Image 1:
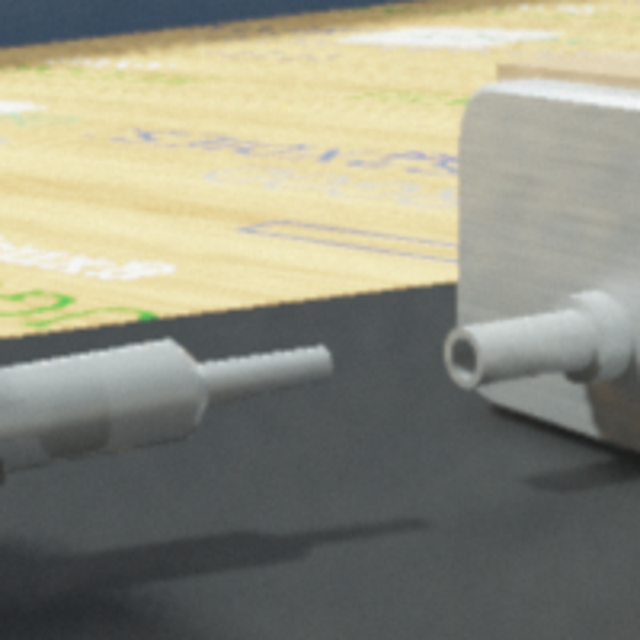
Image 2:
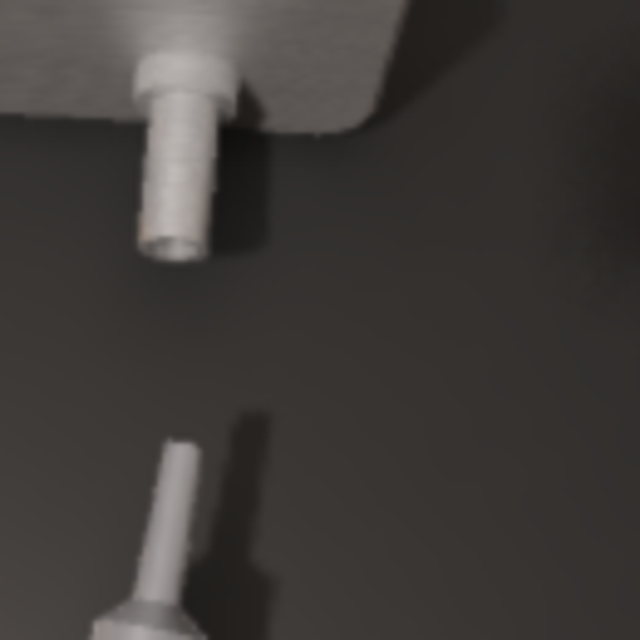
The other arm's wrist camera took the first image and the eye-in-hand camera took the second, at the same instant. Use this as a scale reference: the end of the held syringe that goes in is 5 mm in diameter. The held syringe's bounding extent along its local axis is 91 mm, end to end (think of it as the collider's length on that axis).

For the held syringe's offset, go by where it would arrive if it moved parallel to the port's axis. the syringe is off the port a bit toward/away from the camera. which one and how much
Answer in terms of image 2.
toward, 3.0 mm
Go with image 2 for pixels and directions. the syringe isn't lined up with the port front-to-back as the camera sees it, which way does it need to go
back, away from the camera
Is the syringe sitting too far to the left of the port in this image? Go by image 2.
No
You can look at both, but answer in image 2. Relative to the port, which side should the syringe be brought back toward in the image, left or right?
Left
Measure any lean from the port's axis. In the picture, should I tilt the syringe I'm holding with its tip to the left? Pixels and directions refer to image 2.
Yes
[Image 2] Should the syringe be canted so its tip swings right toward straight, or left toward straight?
Left
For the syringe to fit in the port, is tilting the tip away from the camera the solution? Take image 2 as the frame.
Yes
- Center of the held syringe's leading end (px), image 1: x=324, y=363
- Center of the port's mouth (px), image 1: x=463, y=357
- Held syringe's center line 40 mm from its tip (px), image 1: x=19, y=418
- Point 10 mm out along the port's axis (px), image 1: x=399, y=368
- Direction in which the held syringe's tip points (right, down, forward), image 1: [0.95, -0.14, 0.29]
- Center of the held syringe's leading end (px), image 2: x=184, y=446
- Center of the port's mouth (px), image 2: x=173, y=249
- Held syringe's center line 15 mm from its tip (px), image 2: x=159, y=585
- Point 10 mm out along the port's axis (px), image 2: x=166, y=334
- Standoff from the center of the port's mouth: 23.2 mm
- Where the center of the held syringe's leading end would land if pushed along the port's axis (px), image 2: x=200, y=242
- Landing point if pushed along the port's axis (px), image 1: x=478, y=339
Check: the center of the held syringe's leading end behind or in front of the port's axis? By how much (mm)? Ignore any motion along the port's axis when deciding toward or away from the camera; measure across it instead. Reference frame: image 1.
In front, 3.7 mm
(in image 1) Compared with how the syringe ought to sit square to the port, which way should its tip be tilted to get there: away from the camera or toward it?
Away from the camera
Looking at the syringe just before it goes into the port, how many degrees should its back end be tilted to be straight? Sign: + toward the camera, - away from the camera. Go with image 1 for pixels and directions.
+6°
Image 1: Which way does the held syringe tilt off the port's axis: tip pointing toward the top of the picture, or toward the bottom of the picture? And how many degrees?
Up, 1°
